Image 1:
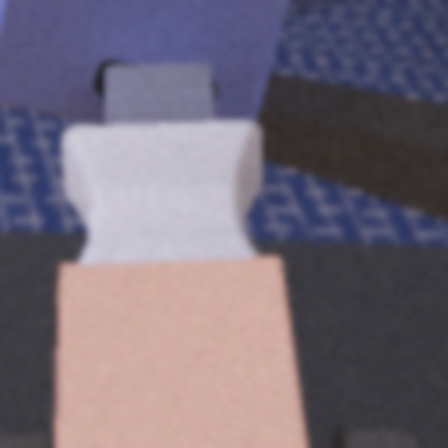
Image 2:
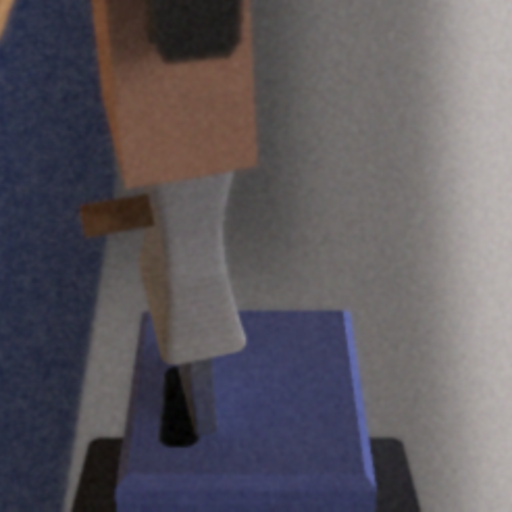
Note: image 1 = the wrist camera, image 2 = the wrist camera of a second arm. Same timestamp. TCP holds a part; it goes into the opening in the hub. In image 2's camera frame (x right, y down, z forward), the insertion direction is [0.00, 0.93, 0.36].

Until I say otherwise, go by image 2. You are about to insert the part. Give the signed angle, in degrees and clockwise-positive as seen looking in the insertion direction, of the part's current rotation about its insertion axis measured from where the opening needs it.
-14°

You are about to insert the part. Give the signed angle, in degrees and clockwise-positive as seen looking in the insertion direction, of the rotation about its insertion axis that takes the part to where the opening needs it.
+14°

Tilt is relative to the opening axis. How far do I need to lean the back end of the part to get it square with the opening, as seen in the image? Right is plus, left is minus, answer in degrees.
3°

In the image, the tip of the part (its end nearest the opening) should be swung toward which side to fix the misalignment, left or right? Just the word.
left

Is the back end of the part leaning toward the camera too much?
Yes

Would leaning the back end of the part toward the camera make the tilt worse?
Yes

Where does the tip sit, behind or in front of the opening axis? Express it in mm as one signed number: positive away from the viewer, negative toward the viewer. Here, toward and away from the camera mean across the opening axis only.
0.0

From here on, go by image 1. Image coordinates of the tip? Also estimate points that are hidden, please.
(158, 74)

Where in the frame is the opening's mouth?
(155, 87)

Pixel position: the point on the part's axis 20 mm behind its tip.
(165, 207)

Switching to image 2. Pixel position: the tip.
(197, 401)

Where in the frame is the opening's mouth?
(181, 404)

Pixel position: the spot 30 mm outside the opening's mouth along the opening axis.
(174, 160)

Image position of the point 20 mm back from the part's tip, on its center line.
(184, 249)

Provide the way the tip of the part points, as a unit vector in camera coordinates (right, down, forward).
[0.04, 0.91, 0.41]

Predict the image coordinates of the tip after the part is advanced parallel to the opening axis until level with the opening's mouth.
(197, 403)

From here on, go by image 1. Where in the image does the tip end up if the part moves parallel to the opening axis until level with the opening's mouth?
(158, 72)
